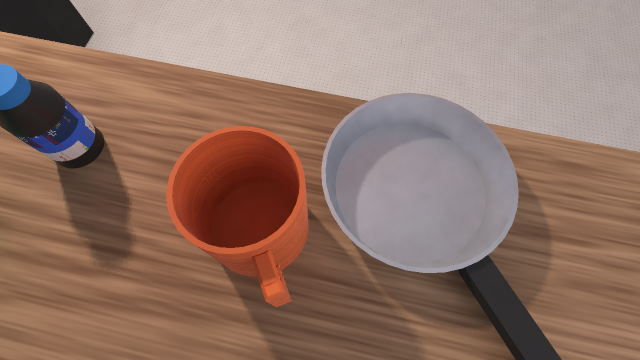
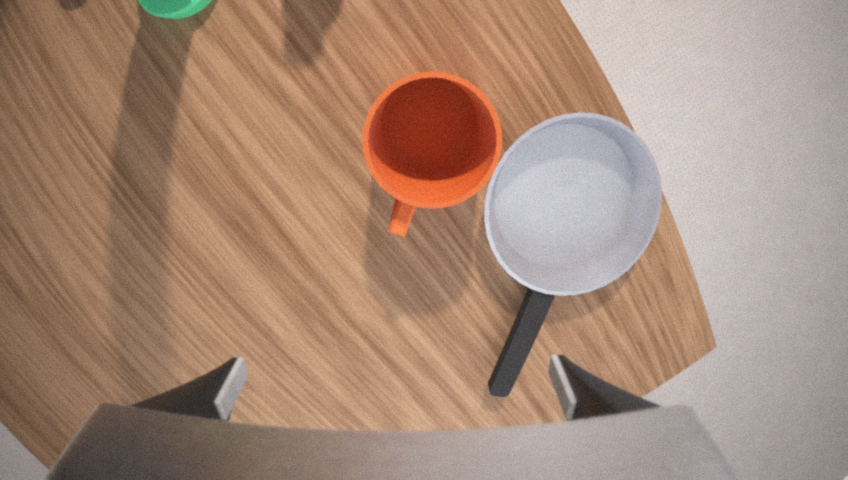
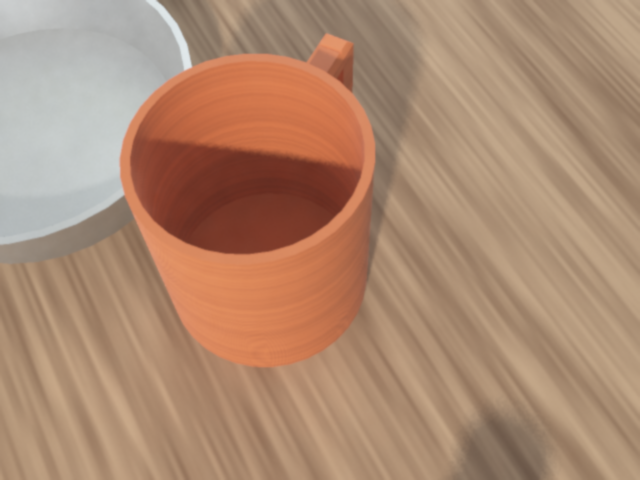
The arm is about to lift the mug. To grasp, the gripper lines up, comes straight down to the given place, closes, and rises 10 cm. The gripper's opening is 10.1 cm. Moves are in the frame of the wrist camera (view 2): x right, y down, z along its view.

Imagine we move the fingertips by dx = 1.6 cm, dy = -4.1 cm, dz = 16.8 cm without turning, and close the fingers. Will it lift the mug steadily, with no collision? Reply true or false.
false

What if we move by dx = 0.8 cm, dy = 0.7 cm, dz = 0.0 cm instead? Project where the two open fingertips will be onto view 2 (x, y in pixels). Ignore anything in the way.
[269, 388] and [569, 382]

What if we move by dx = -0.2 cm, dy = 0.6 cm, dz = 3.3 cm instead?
[274, 357] and [521, 354]
